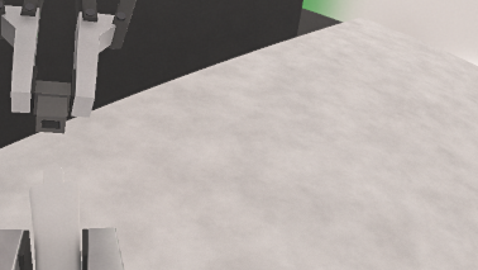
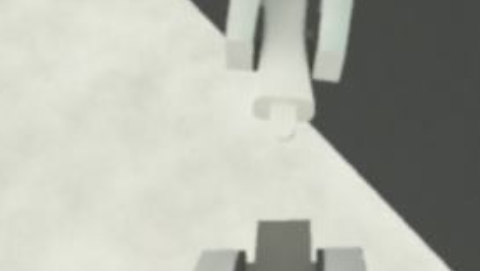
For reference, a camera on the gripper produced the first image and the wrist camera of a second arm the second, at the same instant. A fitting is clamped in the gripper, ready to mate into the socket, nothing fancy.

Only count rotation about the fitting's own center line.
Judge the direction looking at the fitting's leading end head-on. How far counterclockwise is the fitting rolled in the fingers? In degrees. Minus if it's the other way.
0

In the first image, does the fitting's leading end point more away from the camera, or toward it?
Away

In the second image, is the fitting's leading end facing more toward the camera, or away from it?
Toward
